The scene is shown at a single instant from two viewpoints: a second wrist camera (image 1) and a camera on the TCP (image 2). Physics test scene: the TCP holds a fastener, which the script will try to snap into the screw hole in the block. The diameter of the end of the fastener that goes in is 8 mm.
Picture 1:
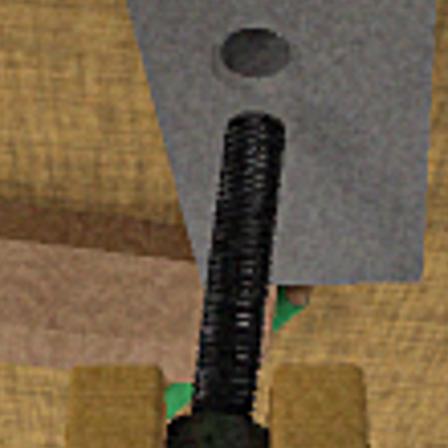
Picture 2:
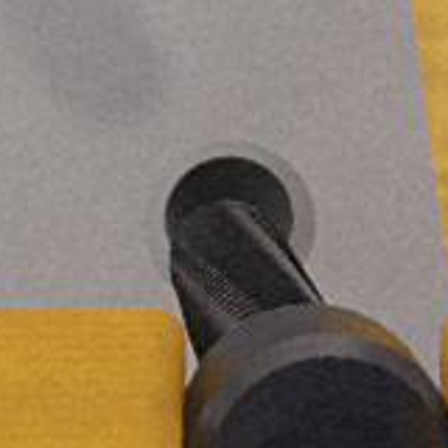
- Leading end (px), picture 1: (256, 127)
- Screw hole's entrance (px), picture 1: (255, 62)
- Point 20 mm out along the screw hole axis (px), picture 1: (248, 188)
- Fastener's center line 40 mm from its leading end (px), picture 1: (221, 420)
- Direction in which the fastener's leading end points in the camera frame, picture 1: [0.12, -0.95, 0.30]
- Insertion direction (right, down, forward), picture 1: [0.06, -0.91, 0.40]
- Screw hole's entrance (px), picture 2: (229, 225)
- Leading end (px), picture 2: (226, 257)
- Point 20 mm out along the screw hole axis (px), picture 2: (241, 321)
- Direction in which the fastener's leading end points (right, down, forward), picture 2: [-0.10, -0.05, 0.99]
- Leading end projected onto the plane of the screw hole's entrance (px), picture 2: (221, 213)
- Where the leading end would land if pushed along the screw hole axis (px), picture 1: (259, 67)
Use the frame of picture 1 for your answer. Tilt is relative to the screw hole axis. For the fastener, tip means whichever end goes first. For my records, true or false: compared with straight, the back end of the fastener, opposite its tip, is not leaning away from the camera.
False
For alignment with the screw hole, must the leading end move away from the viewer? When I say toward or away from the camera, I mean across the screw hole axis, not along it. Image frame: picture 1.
No
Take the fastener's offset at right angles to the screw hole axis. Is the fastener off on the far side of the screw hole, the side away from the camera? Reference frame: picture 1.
Yes
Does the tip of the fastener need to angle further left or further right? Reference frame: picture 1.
Further left
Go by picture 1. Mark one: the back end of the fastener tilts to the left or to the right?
left
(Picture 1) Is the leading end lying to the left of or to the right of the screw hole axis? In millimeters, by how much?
Right, 0.6 mm
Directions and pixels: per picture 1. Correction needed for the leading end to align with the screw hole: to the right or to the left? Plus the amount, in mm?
Left, 0.6 mm
